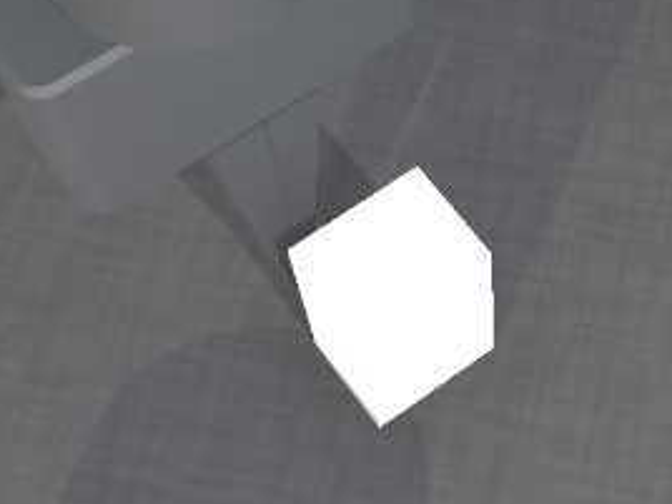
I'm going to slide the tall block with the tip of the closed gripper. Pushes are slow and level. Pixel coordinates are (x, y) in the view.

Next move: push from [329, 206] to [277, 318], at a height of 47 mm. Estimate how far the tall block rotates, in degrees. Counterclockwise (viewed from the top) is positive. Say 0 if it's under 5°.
24

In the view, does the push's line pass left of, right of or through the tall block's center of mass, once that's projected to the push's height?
Left of it

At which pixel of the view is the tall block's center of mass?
[397, 302]

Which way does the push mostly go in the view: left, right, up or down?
down
